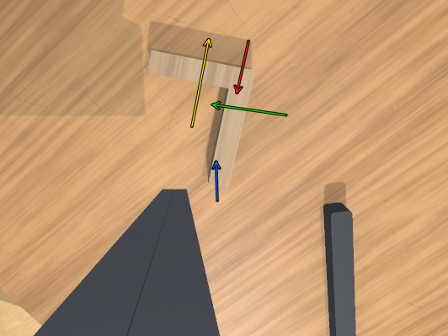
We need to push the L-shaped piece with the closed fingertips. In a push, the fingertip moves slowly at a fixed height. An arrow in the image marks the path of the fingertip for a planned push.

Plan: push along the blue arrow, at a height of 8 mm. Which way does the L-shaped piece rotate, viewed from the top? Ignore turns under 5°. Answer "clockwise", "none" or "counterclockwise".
none
